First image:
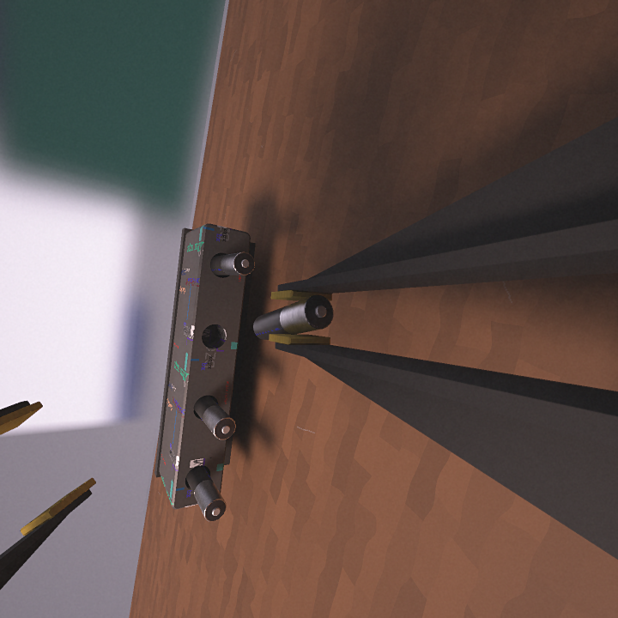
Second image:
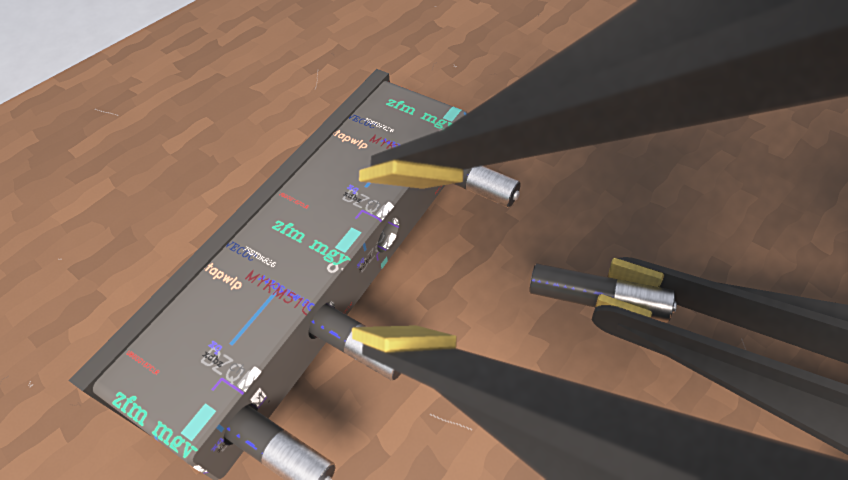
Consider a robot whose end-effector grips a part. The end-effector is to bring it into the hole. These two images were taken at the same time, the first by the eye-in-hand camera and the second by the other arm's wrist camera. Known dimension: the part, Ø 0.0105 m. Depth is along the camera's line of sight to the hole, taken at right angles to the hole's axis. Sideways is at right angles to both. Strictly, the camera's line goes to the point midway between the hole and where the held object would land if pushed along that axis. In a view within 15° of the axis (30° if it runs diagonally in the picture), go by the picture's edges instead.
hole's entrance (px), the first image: [214, 336]
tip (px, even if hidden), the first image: [265, 327]
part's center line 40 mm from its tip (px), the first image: [313, 313]
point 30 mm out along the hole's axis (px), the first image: [234, 346]
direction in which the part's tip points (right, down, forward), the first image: [-0.49, 0.16, 0.86]
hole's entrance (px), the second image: [388, 235]
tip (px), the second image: [532, 278]
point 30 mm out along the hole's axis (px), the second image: [463, 272]
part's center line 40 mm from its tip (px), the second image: [657, 303]
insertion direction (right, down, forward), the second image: [-0.85, -0.41, 0.33]
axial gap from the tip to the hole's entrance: 50.3 mm
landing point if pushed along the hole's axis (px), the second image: [406, 219]
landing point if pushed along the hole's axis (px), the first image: [224, 315]
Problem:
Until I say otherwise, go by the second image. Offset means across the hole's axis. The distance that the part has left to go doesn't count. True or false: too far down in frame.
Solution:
False
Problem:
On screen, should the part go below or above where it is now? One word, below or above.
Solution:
below
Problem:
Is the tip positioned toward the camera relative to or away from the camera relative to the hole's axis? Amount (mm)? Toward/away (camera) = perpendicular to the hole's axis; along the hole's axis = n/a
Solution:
away, 9.3 mm
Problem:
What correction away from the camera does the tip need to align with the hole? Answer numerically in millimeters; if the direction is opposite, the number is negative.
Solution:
-9.3
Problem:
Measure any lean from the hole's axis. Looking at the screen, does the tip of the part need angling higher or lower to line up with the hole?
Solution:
Higher
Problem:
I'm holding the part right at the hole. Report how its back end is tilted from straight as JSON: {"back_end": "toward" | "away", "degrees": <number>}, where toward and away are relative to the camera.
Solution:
{"back_end": "away", "degrees": 2}
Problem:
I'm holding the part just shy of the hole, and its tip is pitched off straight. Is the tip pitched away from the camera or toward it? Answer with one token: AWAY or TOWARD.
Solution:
TOWARD
